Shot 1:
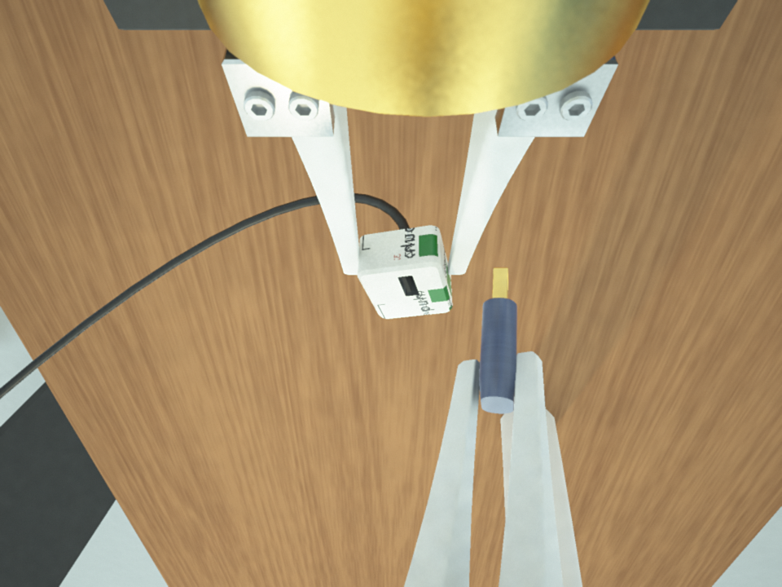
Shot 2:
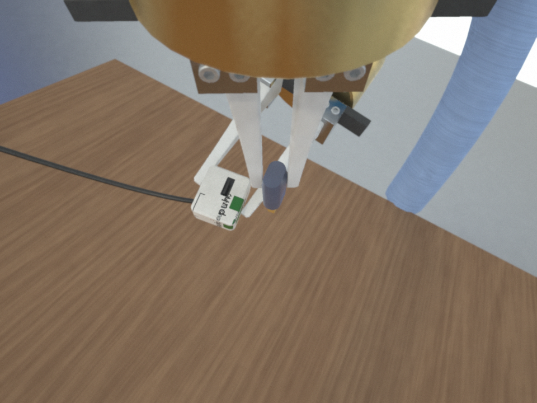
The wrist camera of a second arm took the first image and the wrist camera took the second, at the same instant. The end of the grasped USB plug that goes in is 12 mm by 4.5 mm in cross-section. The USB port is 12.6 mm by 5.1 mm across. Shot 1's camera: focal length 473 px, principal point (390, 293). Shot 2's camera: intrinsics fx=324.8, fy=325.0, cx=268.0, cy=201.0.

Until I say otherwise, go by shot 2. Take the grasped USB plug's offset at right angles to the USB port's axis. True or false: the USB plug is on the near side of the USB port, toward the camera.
True

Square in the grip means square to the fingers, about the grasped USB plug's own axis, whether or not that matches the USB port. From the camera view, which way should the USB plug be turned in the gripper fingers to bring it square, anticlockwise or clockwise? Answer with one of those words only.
anticlockwise

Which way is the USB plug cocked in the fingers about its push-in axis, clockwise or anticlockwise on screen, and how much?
clockwise, 23°

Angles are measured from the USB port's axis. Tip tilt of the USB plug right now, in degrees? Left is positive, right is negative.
-7°

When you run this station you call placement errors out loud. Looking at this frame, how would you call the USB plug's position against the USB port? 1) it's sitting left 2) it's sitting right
2

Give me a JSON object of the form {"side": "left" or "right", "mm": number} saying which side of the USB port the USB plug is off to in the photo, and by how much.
{"side": "right", "mm": 29.8}

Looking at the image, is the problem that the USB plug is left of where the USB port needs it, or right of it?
It's right of it.
